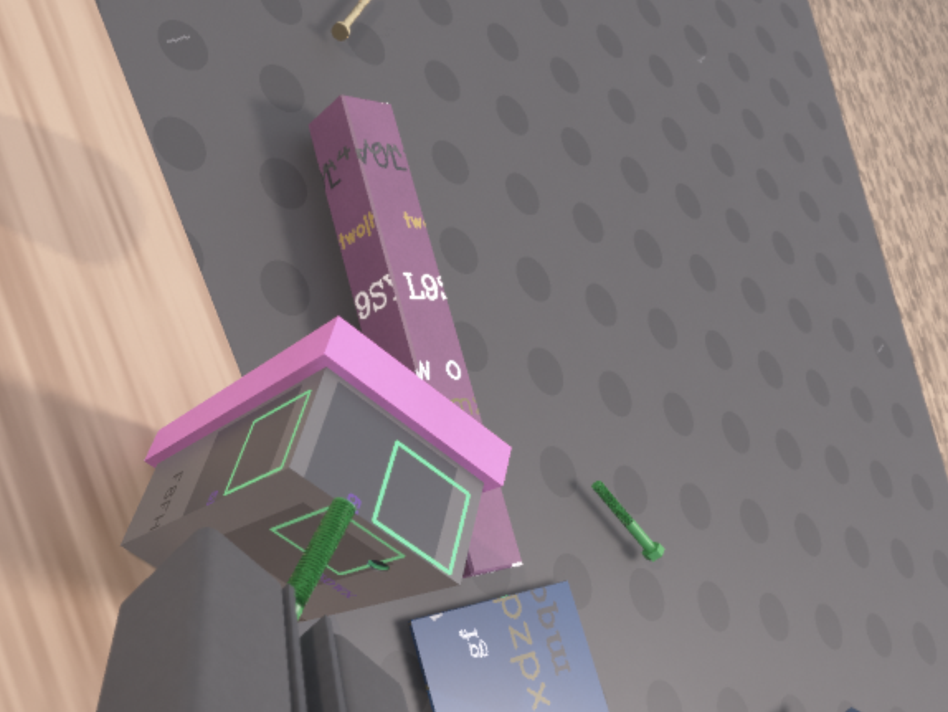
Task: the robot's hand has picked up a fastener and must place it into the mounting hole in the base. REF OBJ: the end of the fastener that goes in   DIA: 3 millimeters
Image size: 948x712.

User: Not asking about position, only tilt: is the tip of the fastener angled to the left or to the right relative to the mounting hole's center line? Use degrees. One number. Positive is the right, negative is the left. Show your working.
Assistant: Tip at [344, 505]
10 mm back along its center line: [306, 575]
If it were straight, that would be at [320, 581]
The difference has a component of 14.8 px to the left
At about 9.27 px/mm, that's 14.8 / 9.27 = 1.6 mm
Its back end leans asin(1.6 / 10) = 9° that way, so its tip points to the right
Final answer: 9

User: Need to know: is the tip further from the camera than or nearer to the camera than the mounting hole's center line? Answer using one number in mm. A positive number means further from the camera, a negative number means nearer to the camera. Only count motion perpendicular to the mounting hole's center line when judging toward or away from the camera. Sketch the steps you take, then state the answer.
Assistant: Tip at [344, 505], mounting hole at [378, 566]
Gap along the axis ≈ 12.1 mm
Pushed straight in, it lands at [371, 422]
Its miss has a component of 133.7 px nearer to the camera
Scale that way ≈ 3.66 px/mm
Offset = 133.7 / 3.66 = 36.5 mm
Final answer: -36.5
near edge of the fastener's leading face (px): [346, 498]
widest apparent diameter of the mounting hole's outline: 22 px
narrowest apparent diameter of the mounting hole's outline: 10 px
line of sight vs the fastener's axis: 61°
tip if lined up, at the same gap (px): [357, 638]
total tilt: 9°
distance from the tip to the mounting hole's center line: 37.1 mm
